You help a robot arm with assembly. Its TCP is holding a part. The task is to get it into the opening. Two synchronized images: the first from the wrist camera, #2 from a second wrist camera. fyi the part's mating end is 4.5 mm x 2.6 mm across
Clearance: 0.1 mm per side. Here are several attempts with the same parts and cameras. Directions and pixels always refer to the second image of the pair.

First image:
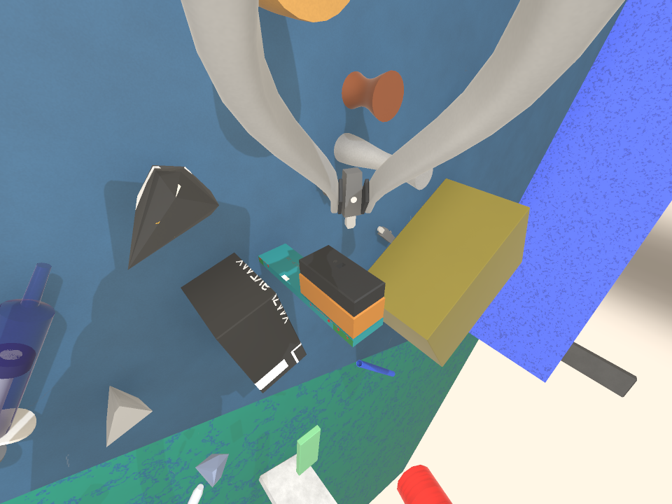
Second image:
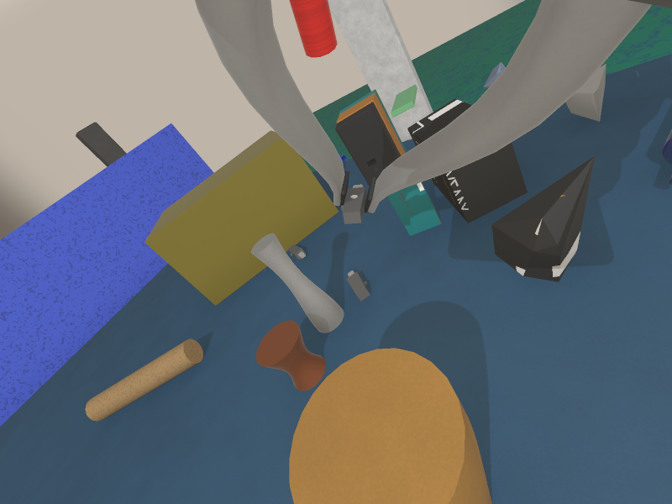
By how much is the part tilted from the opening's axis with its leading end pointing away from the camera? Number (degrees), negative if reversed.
2
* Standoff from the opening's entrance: 20.4 mm

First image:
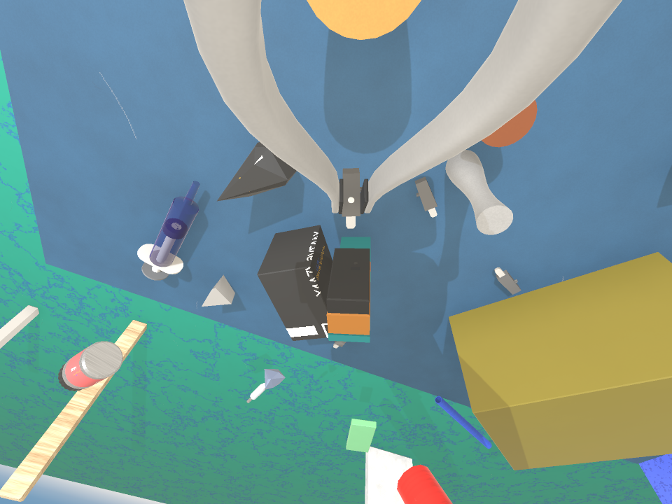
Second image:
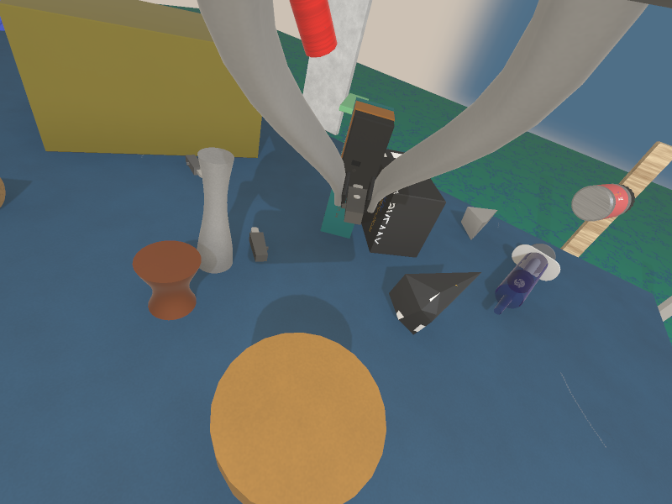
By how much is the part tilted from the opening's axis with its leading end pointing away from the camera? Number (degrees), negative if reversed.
2
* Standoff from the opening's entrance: 26.5 mm
